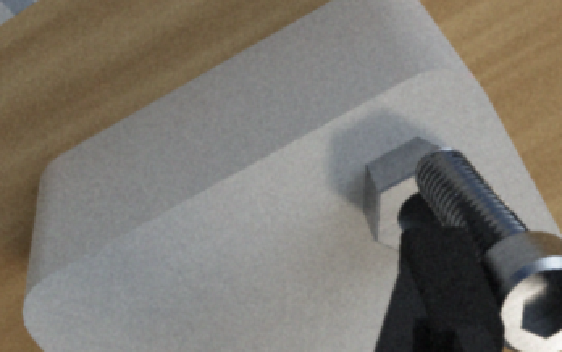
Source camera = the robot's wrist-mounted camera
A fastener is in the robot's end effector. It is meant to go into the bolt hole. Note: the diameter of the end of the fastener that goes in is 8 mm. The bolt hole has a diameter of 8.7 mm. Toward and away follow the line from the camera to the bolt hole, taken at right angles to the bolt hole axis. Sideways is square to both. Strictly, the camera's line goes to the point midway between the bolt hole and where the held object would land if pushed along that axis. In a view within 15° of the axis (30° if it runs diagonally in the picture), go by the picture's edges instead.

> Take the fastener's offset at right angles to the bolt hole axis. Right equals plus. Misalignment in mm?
4.4 mm
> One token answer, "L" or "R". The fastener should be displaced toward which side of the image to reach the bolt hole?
L
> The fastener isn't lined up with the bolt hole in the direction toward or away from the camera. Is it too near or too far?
Too near
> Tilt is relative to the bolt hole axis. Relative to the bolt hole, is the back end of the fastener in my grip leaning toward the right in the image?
Yes
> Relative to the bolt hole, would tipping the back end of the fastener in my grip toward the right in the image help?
No
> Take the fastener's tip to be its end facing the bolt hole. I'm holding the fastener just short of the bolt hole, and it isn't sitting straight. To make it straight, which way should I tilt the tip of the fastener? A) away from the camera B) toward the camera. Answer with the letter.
B
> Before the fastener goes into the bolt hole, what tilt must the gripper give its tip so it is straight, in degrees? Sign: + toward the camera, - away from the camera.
+2°
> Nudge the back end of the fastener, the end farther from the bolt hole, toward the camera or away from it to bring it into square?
Away from it
